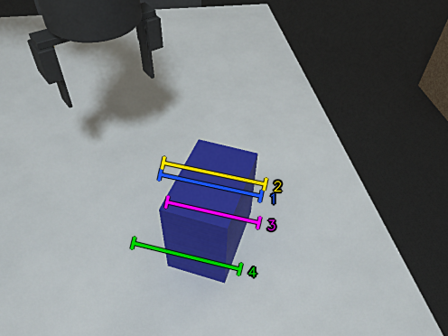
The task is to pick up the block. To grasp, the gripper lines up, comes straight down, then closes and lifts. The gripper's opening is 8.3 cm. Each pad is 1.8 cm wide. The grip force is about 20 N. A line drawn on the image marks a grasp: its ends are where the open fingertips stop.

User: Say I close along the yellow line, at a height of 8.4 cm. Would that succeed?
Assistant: No.
